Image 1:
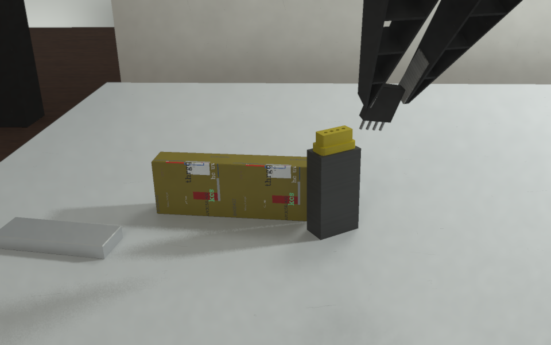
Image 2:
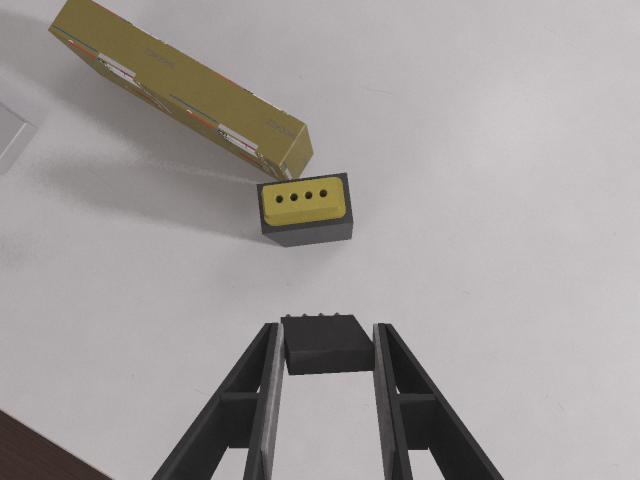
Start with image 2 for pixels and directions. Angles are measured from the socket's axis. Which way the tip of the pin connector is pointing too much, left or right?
It points too much to the left.
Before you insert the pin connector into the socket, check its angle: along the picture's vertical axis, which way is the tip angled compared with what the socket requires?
Up
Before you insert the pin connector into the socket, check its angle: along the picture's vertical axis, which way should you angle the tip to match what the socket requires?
Down
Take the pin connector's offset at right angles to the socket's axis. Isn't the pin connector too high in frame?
No
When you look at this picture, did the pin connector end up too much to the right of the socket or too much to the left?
right
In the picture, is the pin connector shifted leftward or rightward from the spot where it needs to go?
It's shifted rightward.
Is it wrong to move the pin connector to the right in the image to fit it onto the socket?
Yes
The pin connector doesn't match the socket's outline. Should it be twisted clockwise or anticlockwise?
anticlockwise
